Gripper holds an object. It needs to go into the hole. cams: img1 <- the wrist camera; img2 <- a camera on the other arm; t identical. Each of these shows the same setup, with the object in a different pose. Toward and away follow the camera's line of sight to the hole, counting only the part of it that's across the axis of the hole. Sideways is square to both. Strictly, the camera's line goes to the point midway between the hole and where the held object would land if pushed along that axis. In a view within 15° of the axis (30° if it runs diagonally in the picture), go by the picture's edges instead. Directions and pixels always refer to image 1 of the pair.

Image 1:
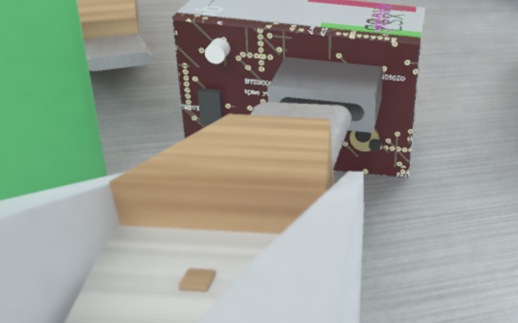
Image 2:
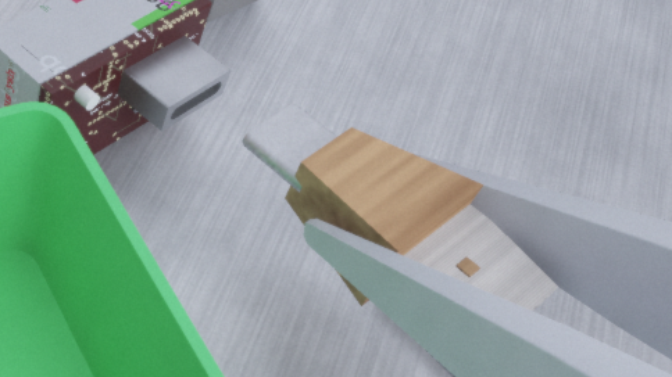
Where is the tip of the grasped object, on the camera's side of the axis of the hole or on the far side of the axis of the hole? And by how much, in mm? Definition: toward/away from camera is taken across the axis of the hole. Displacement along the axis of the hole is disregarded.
8.8 mm to the camera's side

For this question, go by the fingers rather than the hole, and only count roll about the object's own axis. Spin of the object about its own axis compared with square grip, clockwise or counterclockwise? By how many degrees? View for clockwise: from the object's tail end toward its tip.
0°

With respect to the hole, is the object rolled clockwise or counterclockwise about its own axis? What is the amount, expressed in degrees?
4° counterclockwise

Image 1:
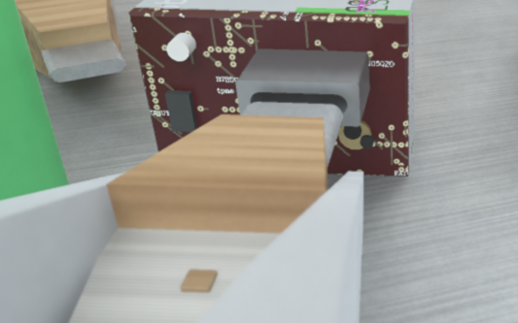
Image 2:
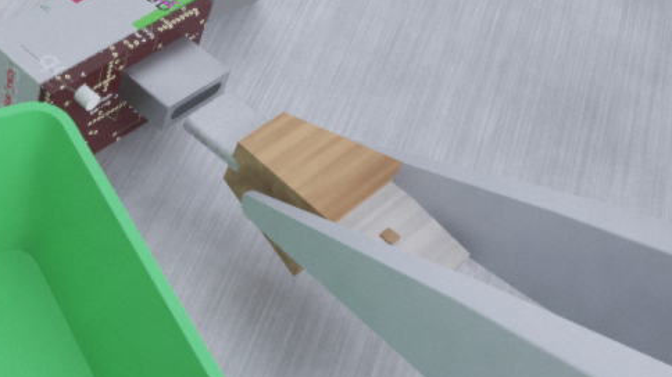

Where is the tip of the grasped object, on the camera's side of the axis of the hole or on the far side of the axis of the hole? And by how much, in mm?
0.0 mm

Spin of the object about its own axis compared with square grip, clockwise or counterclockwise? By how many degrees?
0°

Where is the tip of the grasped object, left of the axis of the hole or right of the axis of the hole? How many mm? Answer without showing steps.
0.0 mm

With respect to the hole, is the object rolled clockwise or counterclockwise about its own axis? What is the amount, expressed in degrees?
0°

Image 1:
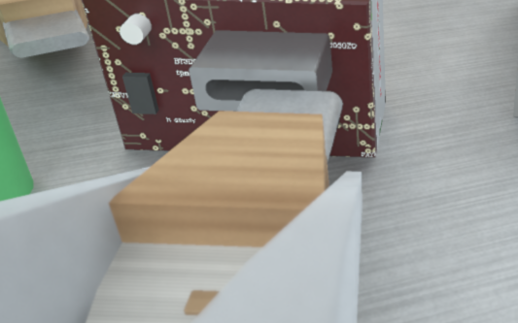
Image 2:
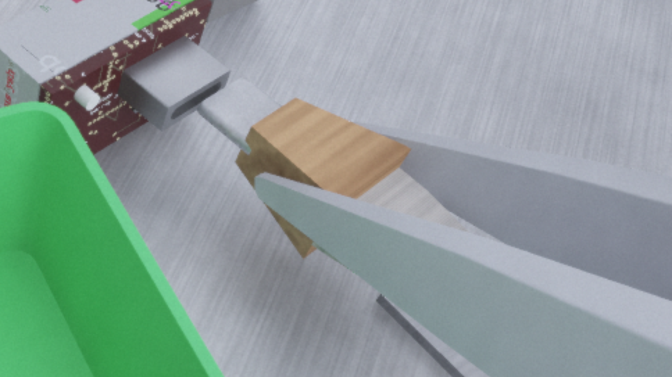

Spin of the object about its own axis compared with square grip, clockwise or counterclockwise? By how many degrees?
0°

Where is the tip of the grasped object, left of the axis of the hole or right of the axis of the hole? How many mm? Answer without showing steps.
7.0 mm right

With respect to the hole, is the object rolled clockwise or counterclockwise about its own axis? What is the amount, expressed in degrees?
0°

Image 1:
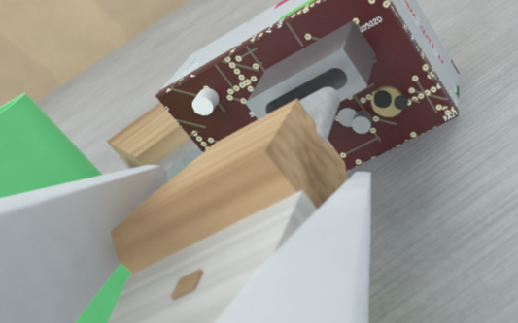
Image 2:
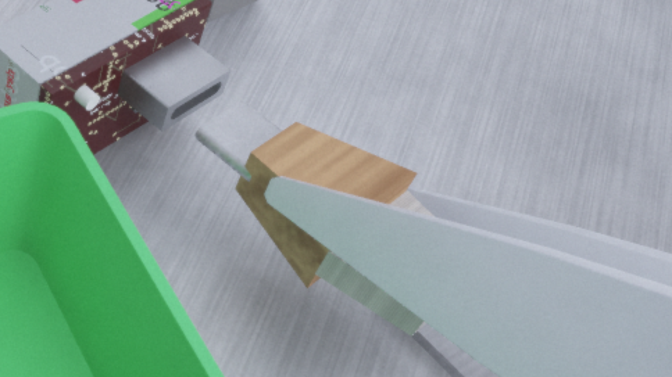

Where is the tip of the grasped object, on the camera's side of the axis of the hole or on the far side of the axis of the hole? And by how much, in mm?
0.0 mm

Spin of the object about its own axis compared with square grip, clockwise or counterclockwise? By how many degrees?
31° counterclockwise

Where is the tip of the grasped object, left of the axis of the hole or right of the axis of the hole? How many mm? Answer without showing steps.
0.2 mm right

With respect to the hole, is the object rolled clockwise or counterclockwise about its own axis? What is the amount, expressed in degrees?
0°

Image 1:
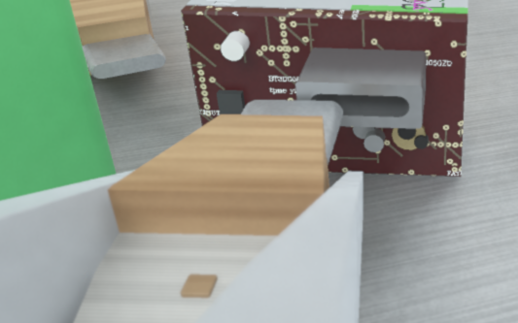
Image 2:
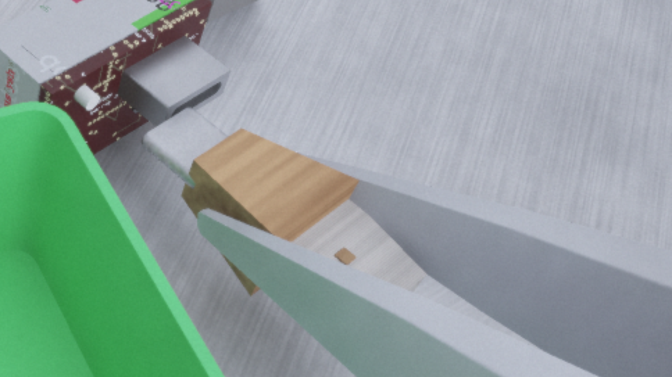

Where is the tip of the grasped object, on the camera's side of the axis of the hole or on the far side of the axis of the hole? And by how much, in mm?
5.0 mm to the far side

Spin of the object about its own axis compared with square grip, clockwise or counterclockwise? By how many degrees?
1° counterclockwise

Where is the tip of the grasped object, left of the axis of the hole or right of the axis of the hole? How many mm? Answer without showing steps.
11.1 mm left

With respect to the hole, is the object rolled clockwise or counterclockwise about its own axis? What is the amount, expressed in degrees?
1° counterclockwise
